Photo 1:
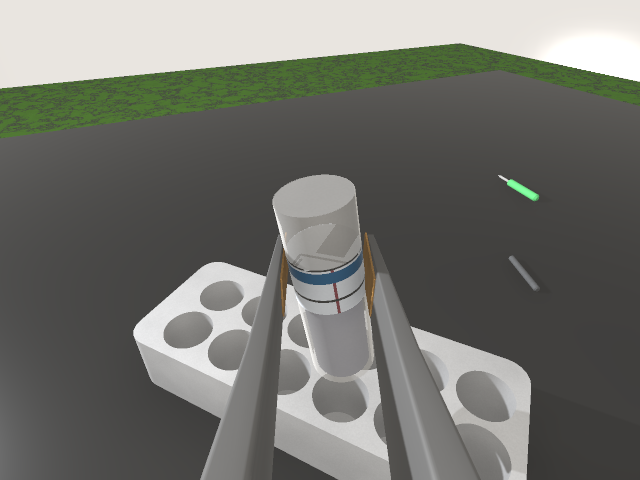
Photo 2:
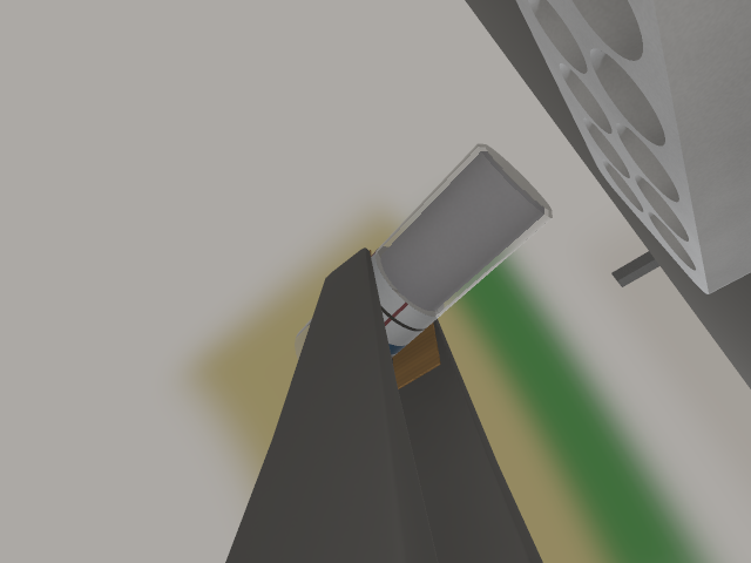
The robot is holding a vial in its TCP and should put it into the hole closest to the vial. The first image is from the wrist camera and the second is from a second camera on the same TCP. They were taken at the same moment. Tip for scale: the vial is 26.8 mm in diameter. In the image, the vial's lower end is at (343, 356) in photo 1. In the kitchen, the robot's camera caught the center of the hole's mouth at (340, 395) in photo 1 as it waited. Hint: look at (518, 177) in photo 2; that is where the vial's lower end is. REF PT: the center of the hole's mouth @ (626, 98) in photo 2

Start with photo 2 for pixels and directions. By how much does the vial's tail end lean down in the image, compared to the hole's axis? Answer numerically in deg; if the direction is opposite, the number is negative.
8

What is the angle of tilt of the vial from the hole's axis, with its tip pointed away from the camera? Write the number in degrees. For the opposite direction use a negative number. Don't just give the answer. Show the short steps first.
If it were straight, the vial would be seen about 91° from end-on
It's seen about 95° from end-on
Its tail end leans 95 - 91 = 4° away from the camera, so its tip points toward the camera
Answer: -4
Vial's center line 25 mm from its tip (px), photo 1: (336, 317)
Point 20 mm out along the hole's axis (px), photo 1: (342, 369)
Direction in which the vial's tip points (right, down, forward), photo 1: [0.16, 0.80, 0.57]
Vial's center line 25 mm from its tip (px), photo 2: (449, 243)
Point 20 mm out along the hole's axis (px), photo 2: (548, 154)
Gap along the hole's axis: 28.8 mm
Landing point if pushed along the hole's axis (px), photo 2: (626, 98)
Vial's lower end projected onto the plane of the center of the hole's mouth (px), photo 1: (340, 395)
